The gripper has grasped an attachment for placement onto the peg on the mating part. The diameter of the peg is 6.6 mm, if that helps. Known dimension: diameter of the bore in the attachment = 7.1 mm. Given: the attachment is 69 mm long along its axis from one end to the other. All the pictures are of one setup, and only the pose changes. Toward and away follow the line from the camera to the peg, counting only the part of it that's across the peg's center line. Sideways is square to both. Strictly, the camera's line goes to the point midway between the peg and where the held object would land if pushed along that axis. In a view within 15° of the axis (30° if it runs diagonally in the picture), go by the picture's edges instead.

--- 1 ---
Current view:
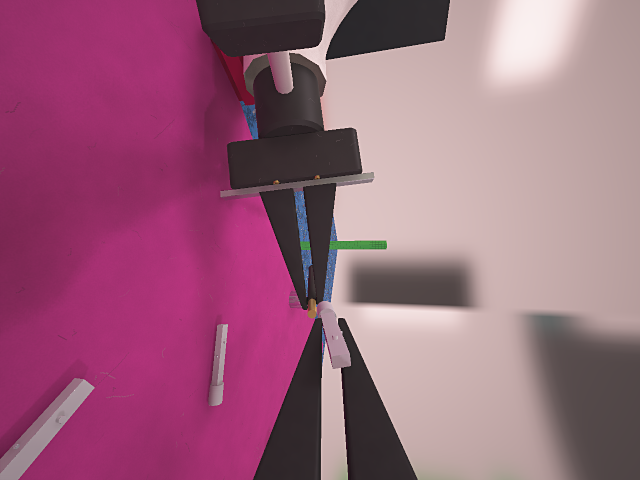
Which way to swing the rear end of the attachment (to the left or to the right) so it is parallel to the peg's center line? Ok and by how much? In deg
left, 4 degrees
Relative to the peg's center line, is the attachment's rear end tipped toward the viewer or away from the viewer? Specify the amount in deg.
toward, 4 degrees
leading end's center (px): (324, 308)
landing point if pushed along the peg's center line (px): (324, 308)
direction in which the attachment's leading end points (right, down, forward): [-0.09, -0.08, 0.99]

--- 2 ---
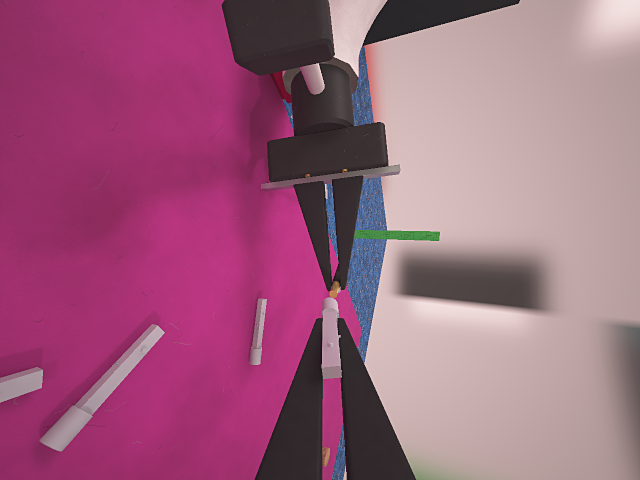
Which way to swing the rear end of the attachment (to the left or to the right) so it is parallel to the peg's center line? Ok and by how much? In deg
left, 8 degrees
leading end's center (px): (329, 305)
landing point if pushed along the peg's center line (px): (333, 291)
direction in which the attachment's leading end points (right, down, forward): [0.02, -0.20, 0.98]

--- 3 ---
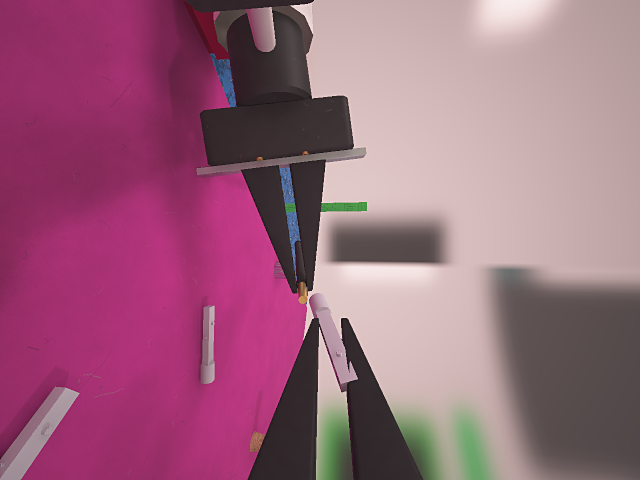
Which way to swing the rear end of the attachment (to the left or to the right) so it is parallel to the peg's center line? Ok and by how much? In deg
left, 7 degrees
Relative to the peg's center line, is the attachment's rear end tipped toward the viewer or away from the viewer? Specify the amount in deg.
away, 7 degrees
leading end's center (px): (316, 299)
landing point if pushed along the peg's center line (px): (316, 298)
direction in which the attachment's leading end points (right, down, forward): [-0.23, -0.38, 0.89]

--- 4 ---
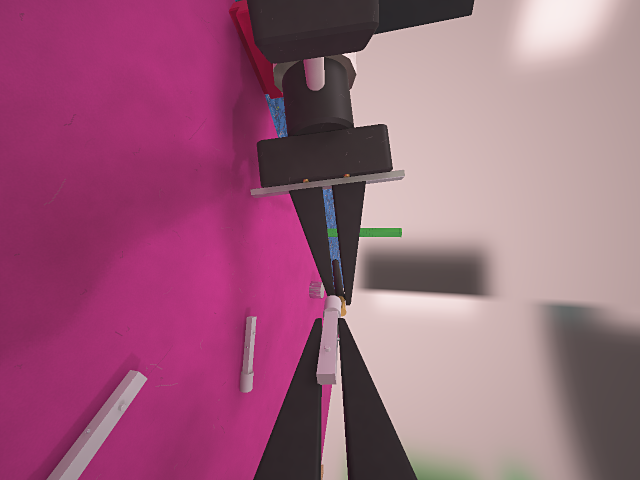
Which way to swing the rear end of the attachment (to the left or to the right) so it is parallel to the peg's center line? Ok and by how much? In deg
right, 5 degrees
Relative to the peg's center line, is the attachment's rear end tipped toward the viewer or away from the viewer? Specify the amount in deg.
away, 4 degrees
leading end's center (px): (332, 302)
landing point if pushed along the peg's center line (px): (332, 299)
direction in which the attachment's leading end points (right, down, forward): [0.09, -0.28, 0.96]

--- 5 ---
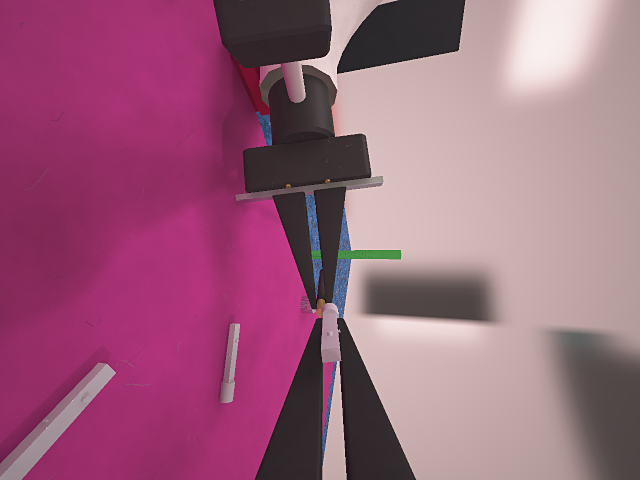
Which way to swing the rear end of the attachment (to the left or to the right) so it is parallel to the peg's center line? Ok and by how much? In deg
0 degrees
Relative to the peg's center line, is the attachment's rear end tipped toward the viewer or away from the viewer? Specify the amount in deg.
toward, 5 degrees
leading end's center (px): (329, 310)
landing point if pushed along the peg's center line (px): (329, 308)
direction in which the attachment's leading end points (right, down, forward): [0.03, -0.01, 1.00]

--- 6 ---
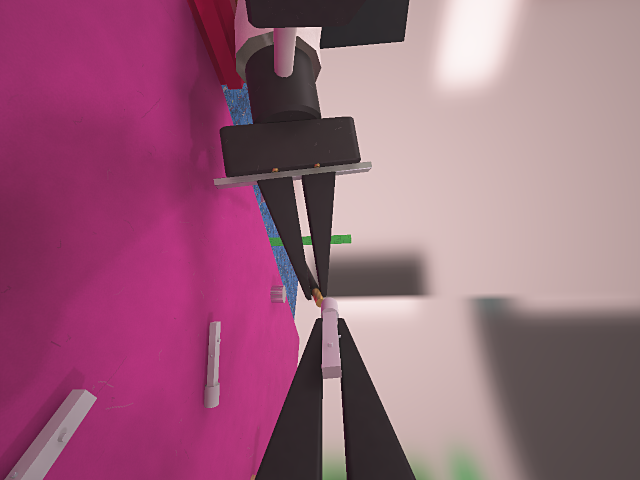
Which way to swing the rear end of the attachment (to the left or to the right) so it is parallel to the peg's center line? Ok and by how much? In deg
right, 11 degrees
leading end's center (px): (329, 305)
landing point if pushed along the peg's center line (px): (329, 304)
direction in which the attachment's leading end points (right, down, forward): [0.02, -0.20, 0.98]

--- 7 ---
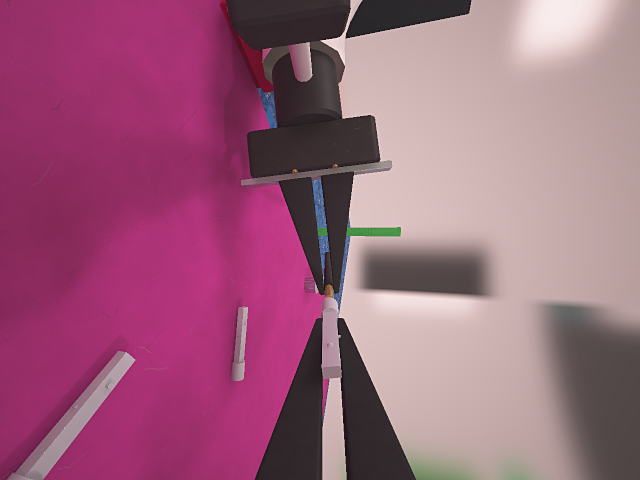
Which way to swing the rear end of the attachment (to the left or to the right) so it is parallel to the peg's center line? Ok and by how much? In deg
0 degrees
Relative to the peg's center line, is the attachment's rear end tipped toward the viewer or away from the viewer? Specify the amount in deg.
0 degrees
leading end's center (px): (329, 305)
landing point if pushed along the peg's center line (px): (329, 299)
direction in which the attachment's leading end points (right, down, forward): [0.02, -0.20, 0.98]

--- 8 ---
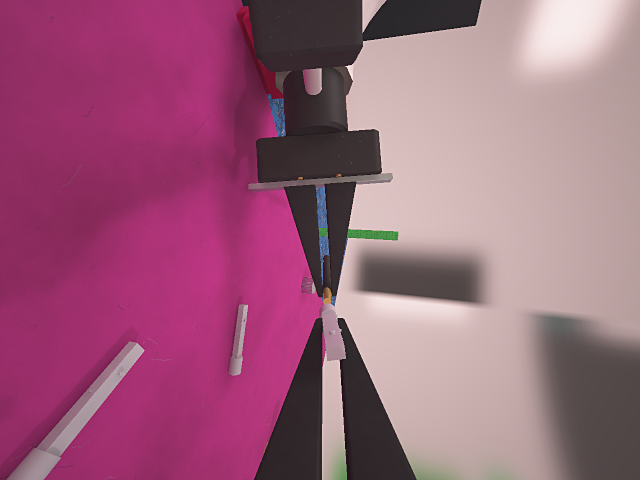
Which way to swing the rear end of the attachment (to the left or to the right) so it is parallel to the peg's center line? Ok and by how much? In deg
left, 3 degrees
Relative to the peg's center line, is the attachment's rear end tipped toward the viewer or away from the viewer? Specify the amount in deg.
toward, 12 degrees
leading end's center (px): (327, 311)
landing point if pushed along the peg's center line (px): (327, 299)
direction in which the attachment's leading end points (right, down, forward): [-0.03, 0.00, 1.00]
